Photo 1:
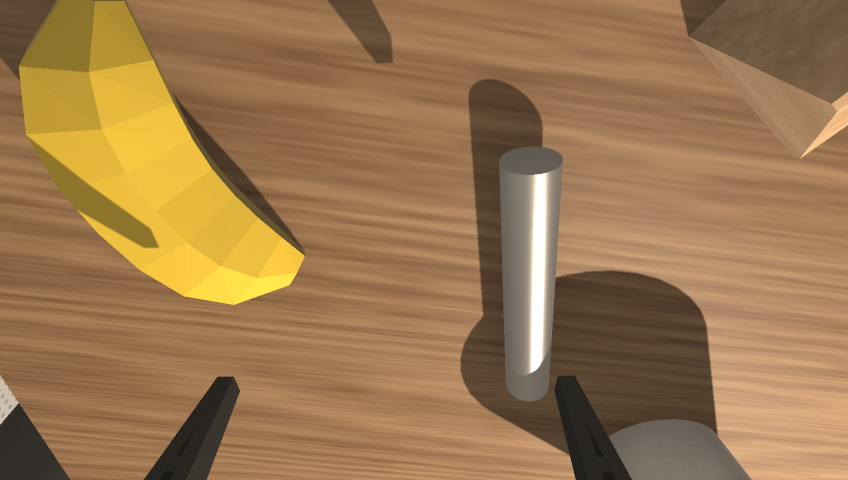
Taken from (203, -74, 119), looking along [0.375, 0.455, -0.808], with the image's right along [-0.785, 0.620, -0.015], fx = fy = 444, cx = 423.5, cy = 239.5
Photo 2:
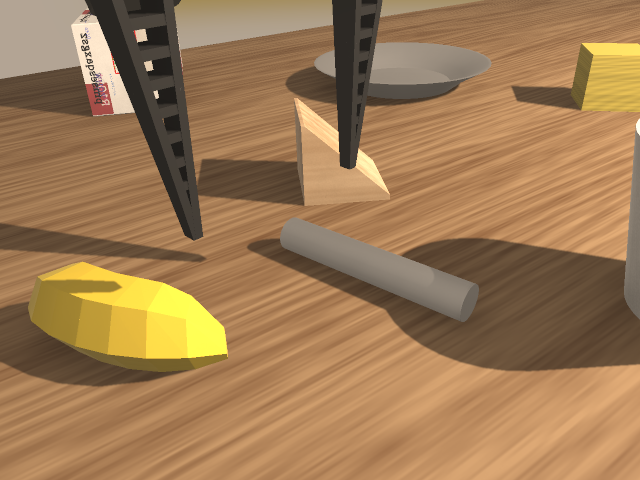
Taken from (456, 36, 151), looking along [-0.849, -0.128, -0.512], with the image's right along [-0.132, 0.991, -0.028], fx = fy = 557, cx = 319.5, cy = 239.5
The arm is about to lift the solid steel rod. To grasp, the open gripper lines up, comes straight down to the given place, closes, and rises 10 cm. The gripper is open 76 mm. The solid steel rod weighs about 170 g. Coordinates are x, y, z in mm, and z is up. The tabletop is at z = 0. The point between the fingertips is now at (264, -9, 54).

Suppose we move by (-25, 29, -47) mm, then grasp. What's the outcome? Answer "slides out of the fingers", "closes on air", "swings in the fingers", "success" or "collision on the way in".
success
